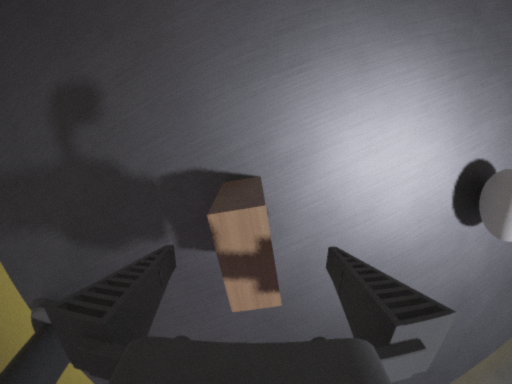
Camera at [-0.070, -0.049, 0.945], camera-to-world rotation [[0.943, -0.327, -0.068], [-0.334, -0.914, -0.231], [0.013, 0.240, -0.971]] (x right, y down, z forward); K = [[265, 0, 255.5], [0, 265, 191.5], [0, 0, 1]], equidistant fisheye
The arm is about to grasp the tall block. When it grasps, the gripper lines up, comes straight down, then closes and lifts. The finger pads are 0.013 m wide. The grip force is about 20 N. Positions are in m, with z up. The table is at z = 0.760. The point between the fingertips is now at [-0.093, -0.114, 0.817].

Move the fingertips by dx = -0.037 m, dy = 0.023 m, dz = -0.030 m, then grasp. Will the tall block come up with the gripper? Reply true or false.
false

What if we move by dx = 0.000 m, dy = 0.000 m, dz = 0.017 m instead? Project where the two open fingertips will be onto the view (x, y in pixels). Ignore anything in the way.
[166, 271] and [335, 272]

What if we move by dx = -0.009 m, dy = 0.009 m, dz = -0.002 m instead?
[155, 243] and [306, 246]
